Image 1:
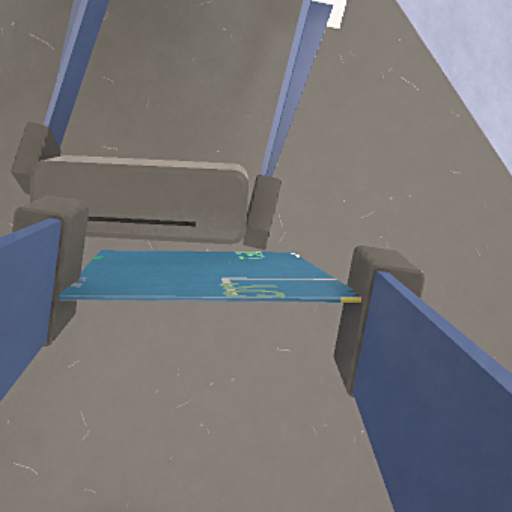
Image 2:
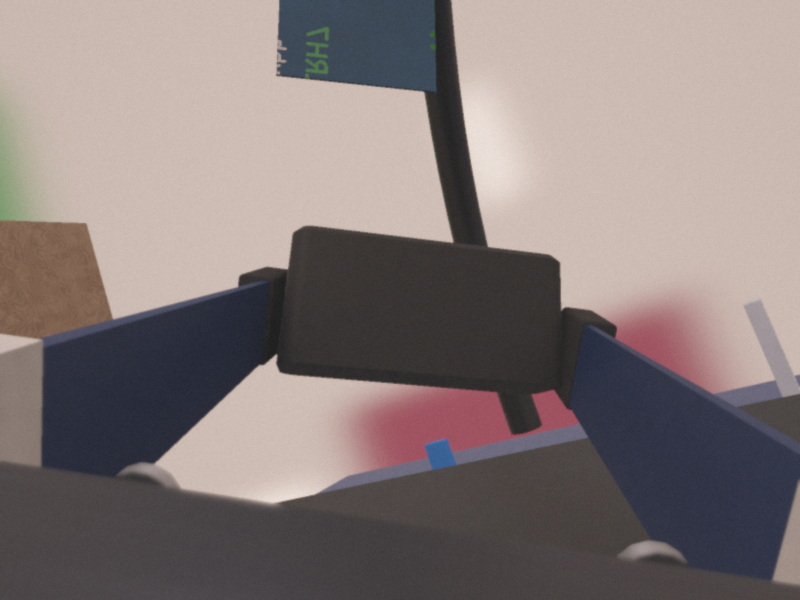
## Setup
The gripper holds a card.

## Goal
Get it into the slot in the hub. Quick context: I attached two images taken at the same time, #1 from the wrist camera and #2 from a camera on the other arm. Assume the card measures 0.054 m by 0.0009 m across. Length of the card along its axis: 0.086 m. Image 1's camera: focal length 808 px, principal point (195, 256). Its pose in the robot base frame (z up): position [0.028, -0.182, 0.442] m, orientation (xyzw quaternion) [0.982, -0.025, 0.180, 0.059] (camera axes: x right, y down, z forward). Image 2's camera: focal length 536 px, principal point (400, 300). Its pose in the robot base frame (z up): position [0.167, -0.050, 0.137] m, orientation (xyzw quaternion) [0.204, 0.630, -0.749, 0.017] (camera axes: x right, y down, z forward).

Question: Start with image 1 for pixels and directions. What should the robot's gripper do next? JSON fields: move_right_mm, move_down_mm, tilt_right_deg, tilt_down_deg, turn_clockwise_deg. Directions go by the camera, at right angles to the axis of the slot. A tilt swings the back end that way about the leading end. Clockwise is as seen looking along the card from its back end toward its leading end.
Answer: {"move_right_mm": -30.9, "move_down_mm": -1.0, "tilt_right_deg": -5, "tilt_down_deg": 4, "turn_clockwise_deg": 2}
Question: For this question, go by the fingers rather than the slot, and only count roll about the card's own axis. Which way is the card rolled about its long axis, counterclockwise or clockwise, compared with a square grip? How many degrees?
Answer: 8° counterclockwise
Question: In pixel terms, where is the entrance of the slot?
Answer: (119, 220)
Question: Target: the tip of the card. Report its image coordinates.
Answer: (197, 252)
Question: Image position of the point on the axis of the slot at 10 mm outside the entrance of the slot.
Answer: (115, 224)
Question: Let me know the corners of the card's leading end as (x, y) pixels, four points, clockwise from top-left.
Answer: (105, 250), (288, 251), (287, 255), (105, 253)
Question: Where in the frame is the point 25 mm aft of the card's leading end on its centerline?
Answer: (200, 262)
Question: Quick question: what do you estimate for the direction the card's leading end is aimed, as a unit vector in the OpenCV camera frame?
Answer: [-0.03, -0.10, 0.99]
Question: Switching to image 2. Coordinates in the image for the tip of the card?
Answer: (358, 84)
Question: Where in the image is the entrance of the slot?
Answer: (439, 263)
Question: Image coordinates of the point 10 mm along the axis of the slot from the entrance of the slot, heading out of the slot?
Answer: (441, 233)
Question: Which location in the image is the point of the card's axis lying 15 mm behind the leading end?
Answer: (358, 44)
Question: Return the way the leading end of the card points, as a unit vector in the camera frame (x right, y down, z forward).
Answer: [0.01, 0.98, -0.18]
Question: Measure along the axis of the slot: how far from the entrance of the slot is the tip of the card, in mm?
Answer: 60.1 mm
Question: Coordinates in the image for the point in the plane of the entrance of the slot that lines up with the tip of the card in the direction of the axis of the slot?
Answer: (341, 251)
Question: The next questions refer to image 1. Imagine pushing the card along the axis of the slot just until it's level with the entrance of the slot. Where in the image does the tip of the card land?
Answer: (206, 223)
